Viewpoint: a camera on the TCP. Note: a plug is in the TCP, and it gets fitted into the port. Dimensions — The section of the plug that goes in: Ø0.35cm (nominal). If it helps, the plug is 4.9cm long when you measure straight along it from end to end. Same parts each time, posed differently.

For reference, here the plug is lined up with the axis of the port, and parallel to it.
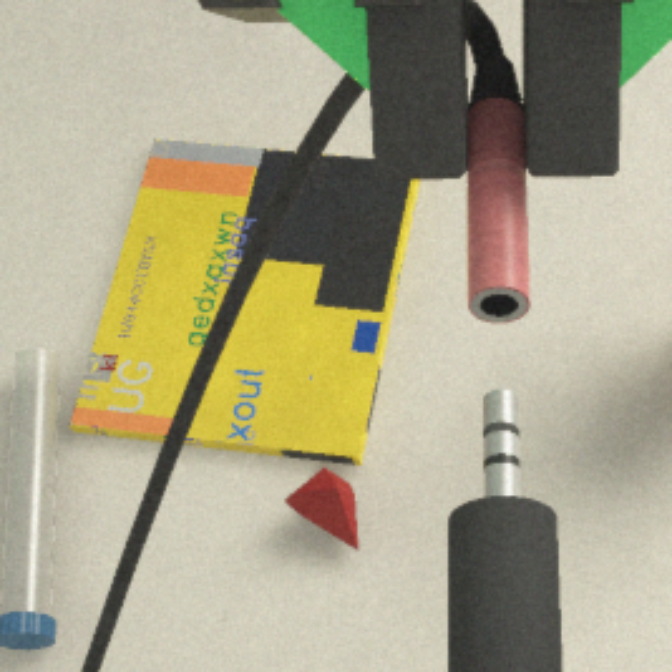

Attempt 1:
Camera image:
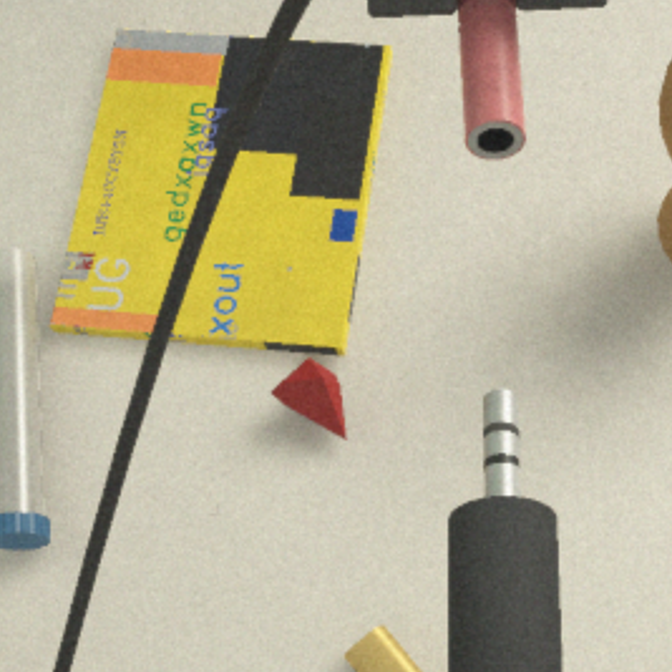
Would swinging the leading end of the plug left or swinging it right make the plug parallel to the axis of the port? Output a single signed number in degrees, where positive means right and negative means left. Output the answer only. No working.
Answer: -2
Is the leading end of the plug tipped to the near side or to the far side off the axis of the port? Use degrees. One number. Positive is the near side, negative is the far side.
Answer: -4
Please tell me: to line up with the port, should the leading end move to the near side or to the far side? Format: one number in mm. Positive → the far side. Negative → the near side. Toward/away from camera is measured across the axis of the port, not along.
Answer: -2.0
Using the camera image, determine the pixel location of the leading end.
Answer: (500,394)

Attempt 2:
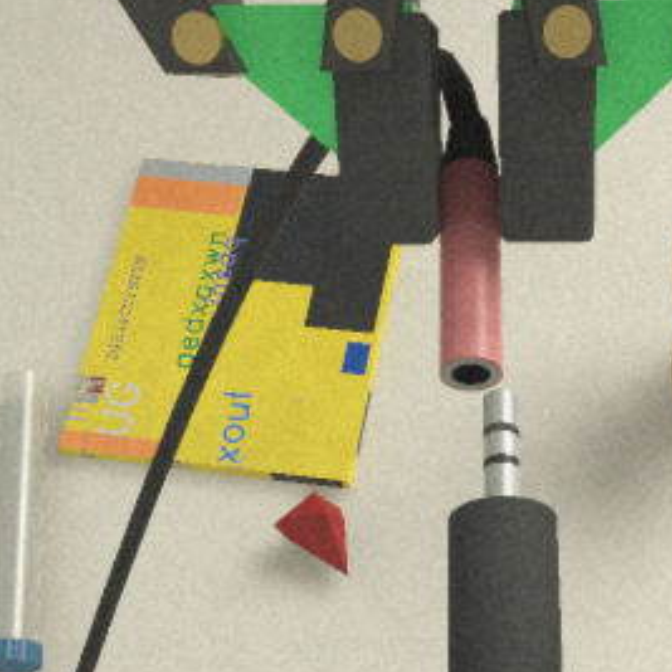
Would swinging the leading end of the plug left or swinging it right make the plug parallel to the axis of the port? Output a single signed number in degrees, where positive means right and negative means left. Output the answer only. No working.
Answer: 0
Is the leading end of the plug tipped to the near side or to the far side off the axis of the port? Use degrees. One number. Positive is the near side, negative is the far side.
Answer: 0
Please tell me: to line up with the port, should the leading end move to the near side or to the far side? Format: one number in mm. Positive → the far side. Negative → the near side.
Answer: 0.0
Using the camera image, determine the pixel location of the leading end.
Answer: (500,394)

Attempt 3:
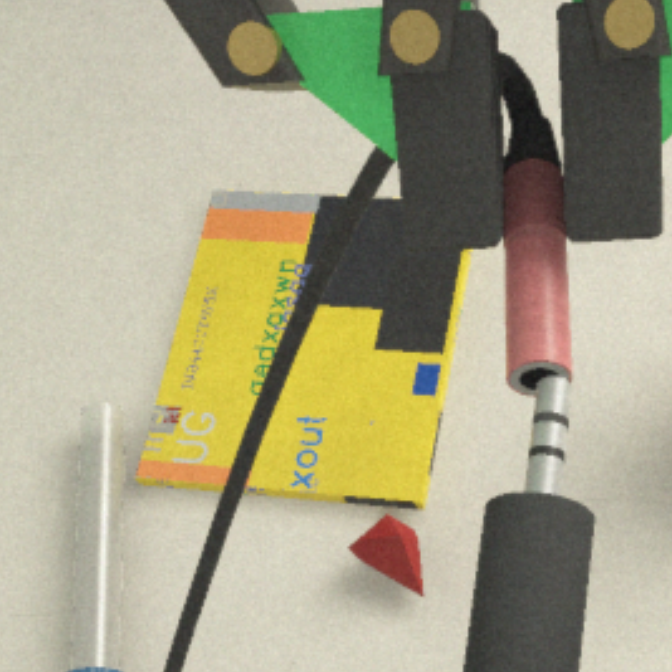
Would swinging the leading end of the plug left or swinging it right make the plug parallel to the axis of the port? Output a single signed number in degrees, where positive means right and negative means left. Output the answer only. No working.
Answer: -8
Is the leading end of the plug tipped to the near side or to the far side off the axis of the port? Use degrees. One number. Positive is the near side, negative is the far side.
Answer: +5
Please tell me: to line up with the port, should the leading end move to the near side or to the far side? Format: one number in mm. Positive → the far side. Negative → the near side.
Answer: 0.0
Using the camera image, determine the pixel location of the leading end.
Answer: (555,381)

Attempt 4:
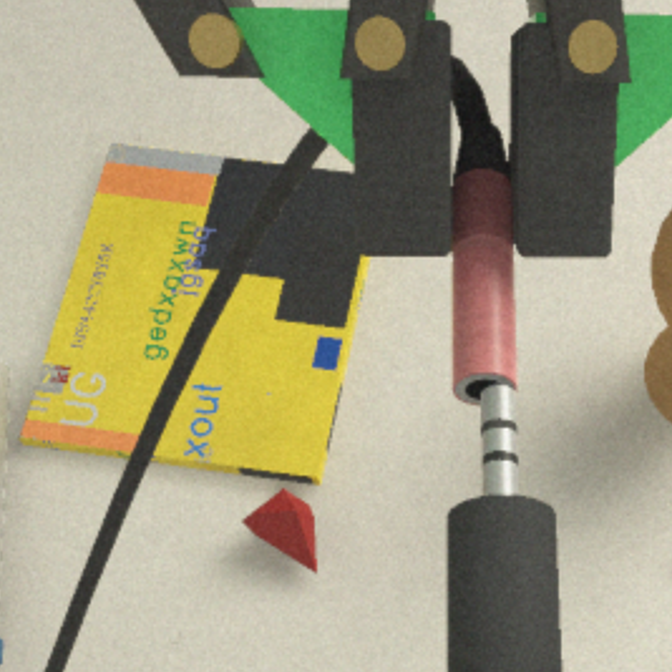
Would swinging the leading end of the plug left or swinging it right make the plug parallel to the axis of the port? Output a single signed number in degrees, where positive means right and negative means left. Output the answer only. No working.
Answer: 0
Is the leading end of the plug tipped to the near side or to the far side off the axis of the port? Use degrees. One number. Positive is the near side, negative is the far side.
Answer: +1
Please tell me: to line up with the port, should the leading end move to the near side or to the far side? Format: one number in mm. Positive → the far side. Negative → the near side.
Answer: +0.2
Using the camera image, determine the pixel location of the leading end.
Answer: (498,390)

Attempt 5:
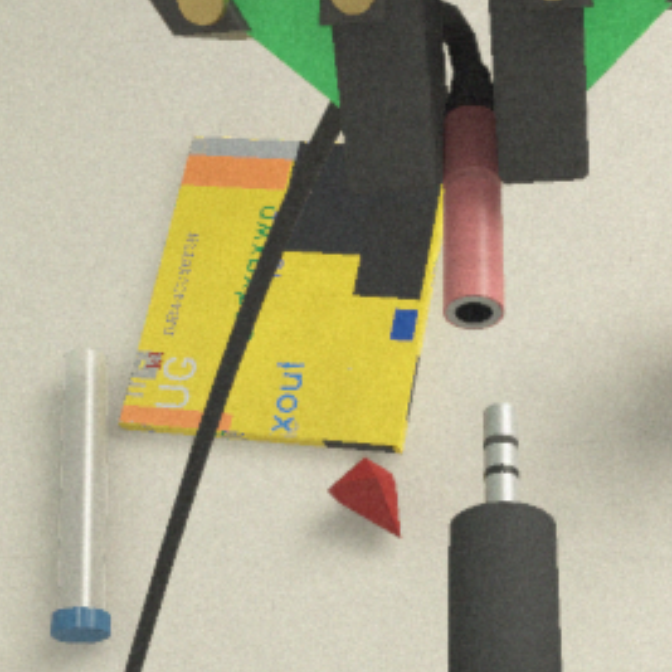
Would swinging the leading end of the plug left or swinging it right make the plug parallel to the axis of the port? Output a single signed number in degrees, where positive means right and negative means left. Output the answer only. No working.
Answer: 0
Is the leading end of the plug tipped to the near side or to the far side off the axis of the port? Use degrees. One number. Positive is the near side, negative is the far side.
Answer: -5
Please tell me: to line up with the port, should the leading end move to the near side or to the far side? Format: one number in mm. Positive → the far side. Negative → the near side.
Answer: -0.5
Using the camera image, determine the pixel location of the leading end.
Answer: (500,409)
